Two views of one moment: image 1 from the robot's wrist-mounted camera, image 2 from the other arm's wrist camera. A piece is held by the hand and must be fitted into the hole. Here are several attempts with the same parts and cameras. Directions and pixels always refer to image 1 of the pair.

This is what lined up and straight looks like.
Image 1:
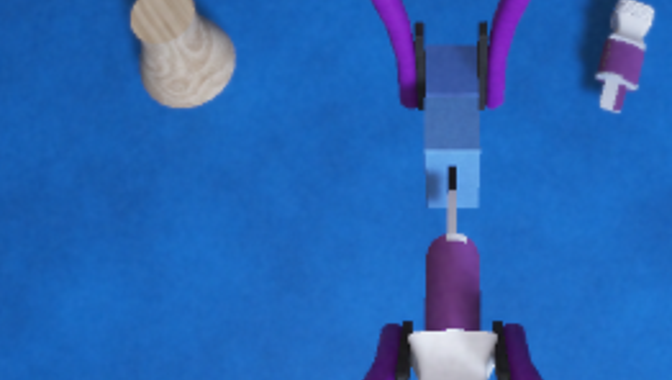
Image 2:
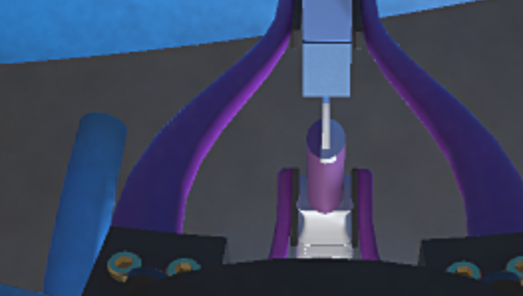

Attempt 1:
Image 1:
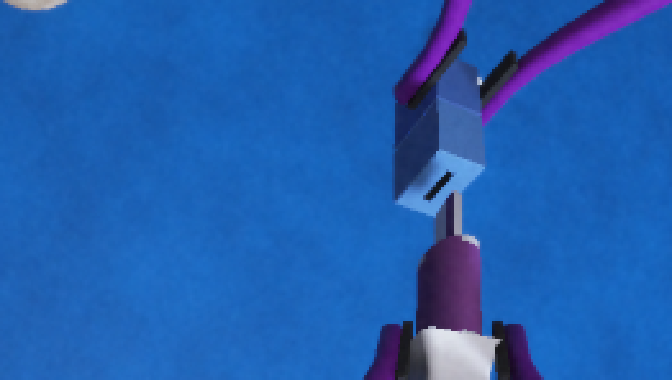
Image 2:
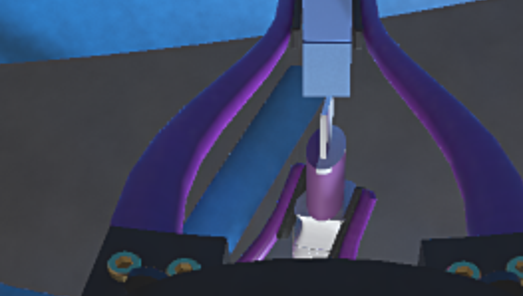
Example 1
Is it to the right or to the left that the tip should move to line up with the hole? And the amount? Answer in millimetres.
left, 2.2 mm
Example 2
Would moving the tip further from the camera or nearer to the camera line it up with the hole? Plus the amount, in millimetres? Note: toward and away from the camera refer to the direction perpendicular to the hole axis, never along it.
further, 3.2 mm
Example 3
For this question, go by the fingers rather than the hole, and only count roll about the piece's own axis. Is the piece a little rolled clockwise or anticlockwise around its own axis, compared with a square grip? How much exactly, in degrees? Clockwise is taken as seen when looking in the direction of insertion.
clockwise, 22.8°
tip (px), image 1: [447, 202]
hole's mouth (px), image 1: [438, 186]
